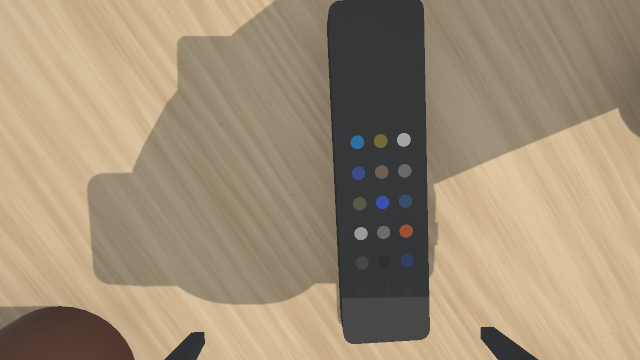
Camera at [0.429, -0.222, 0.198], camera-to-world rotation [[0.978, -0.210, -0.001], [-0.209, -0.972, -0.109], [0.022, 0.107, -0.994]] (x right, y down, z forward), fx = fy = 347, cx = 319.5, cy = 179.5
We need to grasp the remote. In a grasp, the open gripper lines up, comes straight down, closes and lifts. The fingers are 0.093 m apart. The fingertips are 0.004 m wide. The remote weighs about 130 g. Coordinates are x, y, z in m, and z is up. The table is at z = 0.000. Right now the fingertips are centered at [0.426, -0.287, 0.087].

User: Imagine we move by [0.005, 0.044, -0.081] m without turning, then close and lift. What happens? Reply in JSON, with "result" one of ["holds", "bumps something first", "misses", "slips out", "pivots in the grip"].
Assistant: {"result": "bumps something first"}

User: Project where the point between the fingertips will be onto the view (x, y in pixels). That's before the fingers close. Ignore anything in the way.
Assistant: [324, 179]

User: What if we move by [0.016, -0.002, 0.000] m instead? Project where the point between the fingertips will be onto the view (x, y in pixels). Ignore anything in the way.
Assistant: [391, 331]

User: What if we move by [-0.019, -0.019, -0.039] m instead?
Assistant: [303, 334]

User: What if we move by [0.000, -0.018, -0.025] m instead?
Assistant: [347, 341]

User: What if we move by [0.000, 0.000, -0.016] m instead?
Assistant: [340, 312]

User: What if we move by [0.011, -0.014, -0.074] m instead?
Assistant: [356, 280]

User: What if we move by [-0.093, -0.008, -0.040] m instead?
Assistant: [138, 347]

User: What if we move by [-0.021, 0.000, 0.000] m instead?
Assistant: [281, 347]

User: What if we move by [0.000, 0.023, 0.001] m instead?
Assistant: [329, 271]
